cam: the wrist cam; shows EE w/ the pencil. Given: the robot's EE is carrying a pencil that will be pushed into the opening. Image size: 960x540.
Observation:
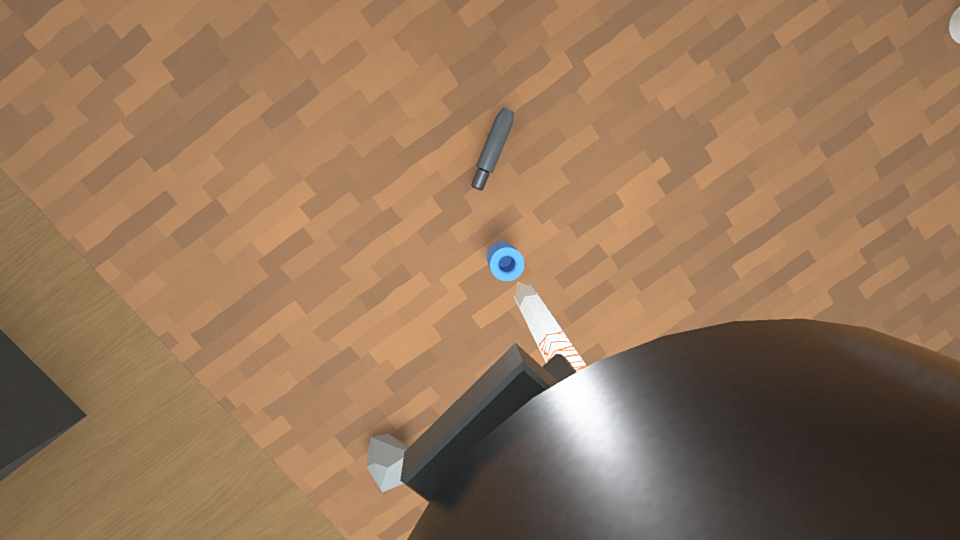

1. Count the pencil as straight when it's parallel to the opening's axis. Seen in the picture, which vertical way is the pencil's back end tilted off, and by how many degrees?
Down, 3°
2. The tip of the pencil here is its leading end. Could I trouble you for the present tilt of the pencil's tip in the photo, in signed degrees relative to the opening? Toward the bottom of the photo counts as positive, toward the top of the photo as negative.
-3°
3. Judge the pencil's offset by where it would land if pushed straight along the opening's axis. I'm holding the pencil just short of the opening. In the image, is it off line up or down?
up
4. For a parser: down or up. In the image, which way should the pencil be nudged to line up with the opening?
down
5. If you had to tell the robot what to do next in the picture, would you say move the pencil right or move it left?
I'd say move it right.
